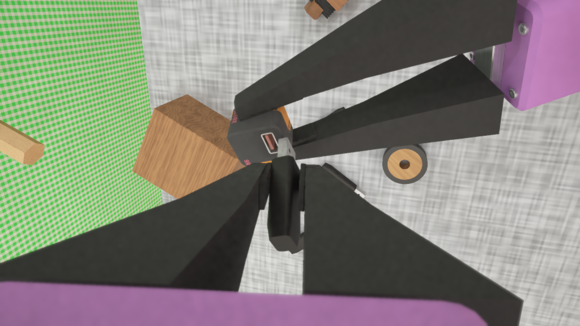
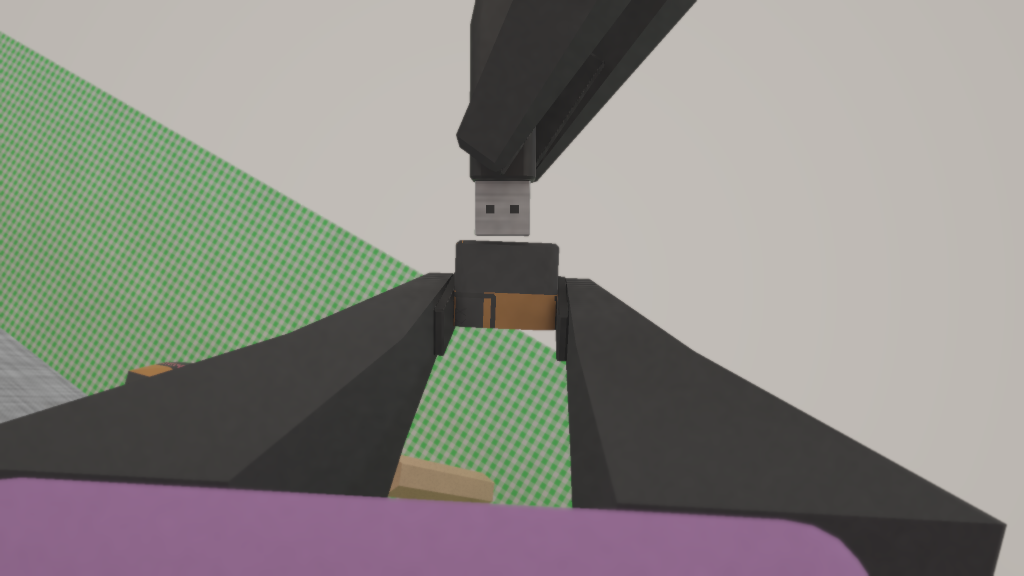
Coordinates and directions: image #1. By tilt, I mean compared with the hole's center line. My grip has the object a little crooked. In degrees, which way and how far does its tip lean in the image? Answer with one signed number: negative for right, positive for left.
1.5°
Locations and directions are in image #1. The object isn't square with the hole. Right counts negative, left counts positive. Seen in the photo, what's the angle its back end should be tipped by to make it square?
1.5°
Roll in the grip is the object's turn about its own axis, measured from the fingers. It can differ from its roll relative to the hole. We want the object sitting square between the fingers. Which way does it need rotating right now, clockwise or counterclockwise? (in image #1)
It needs rotating clockwise, by 18.4°.
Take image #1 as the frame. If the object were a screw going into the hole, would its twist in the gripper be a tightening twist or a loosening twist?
It would be a loosening twist of 18.4 degrees.
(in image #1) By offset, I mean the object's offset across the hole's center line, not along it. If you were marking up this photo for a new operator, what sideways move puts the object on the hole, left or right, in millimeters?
Left, 7.6 mm
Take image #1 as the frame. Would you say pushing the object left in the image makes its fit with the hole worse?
No
